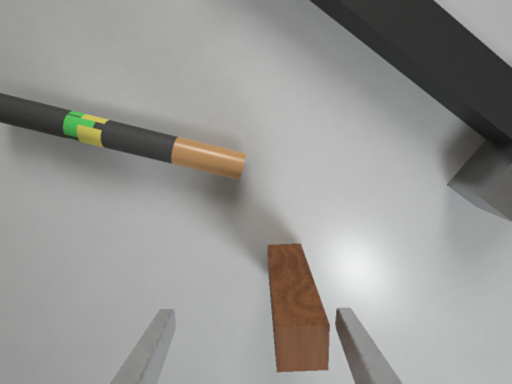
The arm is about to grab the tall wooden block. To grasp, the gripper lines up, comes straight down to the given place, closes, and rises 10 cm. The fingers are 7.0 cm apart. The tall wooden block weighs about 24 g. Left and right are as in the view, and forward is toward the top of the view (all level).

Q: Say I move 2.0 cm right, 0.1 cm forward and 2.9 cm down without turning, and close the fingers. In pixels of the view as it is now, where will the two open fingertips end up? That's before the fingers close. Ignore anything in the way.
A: [226, 277] and [357, 276]

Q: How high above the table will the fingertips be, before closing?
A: 3.9 cm

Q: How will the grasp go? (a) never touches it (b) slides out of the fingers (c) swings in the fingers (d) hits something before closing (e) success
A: e

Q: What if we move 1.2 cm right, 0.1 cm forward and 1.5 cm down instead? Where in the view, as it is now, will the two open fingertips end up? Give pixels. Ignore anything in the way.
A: [207, 294] and [351, 293]

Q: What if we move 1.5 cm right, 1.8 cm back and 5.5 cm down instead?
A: [224, 280] and [332, 280]

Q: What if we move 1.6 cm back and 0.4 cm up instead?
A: [175, 353] and [335, 352]
